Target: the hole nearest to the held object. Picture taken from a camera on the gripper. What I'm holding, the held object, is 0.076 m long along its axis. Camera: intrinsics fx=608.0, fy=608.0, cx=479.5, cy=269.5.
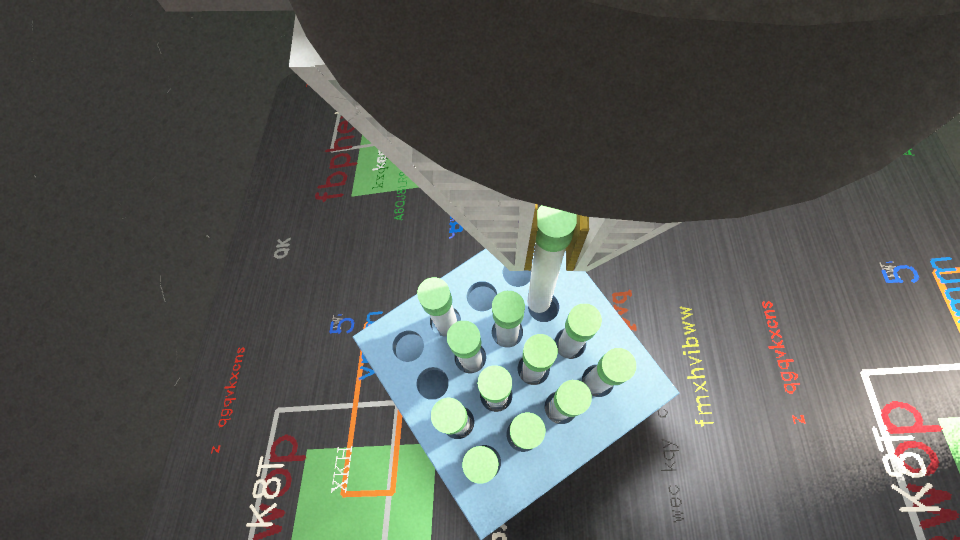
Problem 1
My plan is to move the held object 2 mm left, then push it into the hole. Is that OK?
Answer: No. That move goes the wrong way. Tilt the held object's tail end 3° down in the image, pivoting on its tip. Shift the held object 2 mm right. Then push it straight in.
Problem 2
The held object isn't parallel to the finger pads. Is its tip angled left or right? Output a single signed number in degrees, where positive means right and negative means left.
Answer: 0
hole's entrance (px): (543, 306)
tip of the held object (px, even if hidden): (538, 302)
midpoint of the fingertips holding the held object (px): (548, 259)
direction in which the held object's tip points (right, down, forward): [0.03, 0.33, 0.94]
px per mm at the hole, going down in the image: 2.5
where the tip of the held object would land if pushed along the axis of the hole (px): (537, 307)
